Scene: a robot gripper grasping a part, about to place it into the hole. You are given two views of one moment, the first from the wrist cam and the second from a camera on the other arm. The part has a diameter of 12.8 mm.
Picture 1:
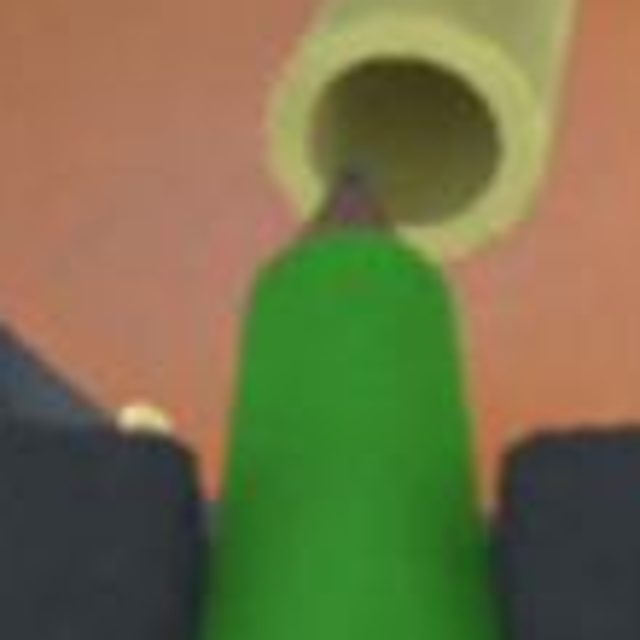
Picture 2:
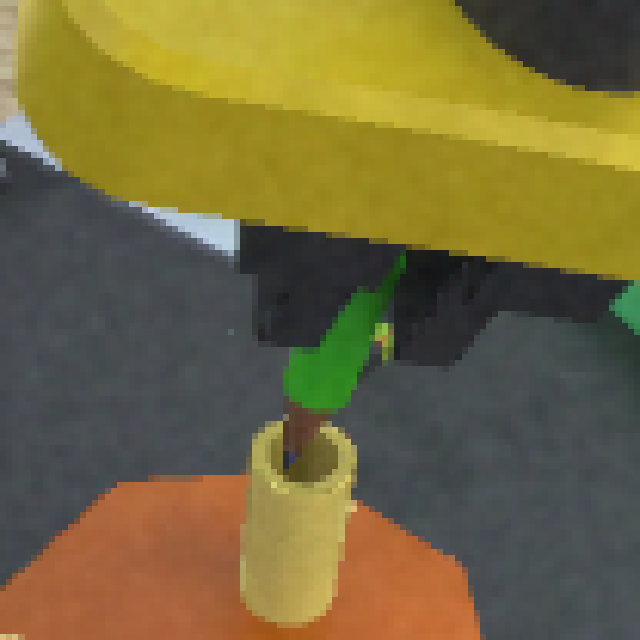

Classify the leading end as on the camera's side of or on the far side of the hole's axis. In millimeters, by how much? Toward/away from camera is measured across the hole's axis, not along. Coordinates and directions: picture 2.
Camera's side, 3.6 mm
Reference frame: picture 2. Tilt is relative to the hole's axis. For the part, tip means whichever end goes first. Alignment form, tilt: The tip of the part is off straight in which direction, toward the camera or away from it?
The tip is off straight by 5° toward the camera.
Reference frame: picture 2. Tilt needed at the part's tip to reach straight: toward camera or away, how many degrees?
Away, 5°
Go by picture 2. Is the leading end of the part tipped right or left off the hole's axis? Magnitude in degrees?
Left, 10°
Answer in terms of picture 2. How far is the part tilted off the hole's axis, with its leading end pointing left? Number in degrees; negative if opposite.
+10
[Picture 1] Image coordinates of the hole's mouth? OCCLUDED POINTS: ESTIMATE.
(402, 143)
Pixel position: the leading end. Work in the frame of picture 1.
(349, 175)
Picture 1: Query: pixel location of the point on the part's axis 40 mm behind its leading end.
(349, 483)
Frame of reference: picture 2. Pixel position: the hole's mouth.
(303, 455)
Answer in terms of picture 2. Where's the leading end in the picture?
(285, 466)
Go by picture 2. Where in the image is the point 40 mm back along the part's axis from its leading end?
(343, 317)
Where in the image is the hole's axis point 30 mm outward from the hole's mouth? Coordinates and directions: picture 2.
(317, 349)
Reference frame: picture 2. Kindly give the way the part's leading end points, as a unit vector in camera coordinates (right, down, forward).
[-0.29, 0.65, 0.71]
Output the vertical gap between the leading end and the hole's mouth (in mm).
0.3 mm
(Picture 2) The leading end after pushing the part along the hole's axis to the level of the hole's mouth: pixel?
(285, 467)
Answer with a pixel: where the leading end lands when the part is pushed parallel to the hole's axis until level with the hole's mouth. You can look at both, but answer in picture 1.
(349, 174)
